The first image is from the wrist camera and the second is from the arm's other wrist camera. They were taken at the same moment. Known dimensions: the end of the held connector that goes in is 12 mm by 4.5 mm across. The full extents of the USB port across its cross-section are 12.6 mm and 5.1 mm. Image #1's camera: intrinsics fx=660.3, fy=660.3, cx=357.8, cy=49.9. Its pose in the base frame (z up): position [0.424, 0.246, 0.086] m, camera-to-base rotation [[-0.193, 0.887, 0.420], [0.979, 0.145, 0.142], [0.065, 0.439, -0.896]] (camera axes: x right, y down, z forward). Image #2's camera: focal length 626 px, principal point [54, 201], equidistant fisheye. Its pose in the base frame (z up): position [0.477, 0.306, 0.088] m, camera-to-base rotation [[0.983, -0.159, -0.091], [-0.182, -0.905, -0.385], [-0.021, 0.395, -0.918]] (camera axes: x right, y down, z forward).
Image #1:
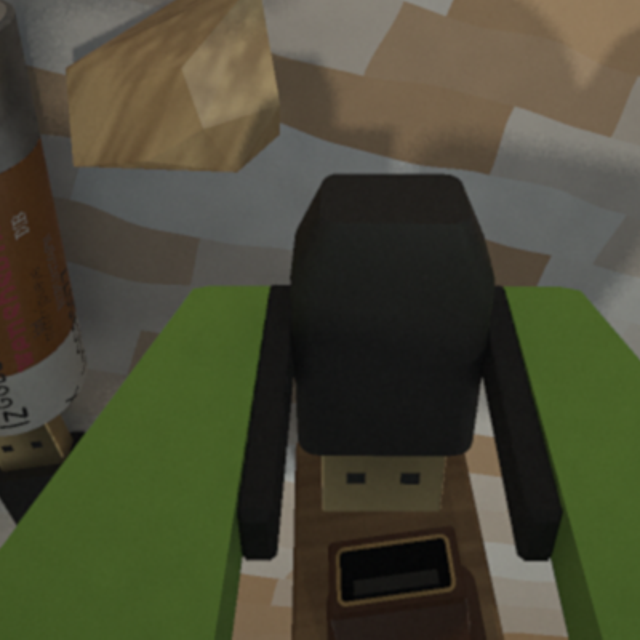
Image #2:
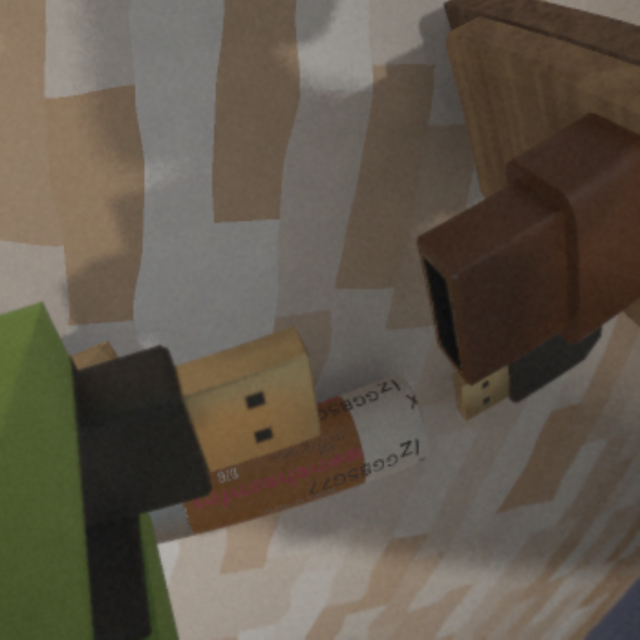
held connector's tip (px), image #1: [380, 489]
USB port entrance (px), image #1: [394, 569]
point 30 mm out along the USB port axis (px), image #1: [363, 397]
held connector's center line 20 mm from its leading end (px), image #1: [386, 357]
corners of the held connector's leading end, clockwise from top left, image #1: [324, 467], [435, 467], [440, 512], [322, 512]
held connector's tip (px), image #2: [309, 382]
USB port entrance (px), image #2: [444, 315]
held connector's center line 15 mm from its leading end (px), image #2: [162, 430]
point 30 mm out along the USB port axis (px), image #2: [168, 444]
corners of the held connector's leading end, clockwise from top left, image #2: [294, 323], [309, 354], [321, 436], [308, 405]
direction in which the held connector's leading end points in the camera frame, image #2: [0.93, -0.32, -0.16]
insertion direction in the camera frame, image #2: [0.88, -0.43, -0.21]
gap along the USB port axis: 15.0 mm
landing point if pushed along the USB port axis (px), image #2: [443, 314]
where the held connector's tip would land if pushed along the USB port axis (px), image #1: [394, 567]
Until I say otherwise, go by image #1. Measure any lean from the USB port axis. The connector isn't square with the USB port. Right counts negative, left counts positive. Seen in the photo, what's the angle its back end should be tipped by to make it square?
8°
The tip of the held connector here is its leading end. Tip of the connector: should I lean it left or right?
Right.
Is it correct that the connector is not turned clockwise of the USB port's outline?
No
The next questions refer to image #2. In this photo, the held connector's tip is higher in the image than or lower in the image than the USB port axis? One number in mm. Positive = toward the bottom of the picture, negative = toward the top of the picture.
-0.2
